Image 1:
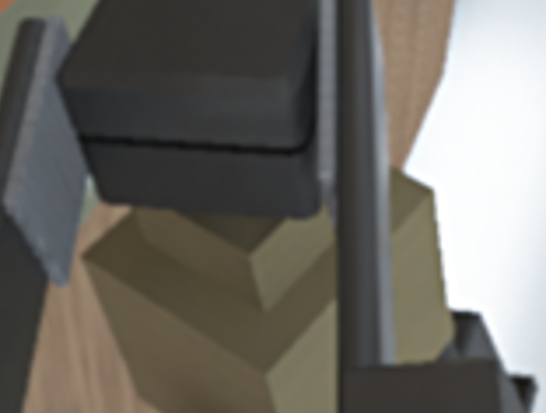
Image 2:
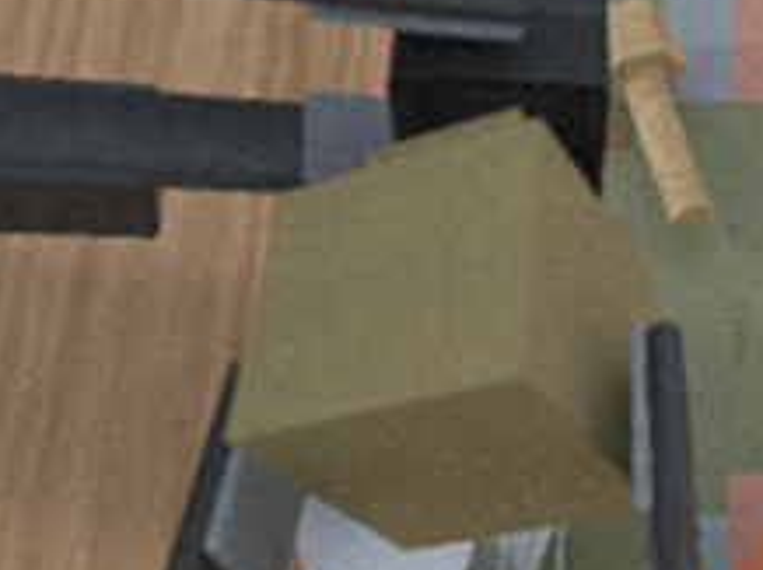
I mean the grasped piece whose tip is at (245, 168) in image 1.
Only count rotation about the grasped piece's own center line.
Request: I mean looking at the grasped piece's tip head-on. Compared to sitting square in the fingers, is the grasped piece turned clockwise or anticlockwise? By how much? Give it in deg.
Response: 17.3 degrees clockwise

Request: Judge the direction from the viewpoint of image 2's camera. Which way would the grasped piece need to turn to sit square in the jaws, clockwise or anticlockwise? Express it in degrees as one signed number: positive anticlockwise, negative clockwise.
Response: -17.3

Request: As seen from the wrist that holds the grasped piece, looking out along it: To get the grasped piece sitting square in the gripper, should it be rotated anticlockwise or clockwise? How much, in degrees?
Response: 17.3 degrees clockwise
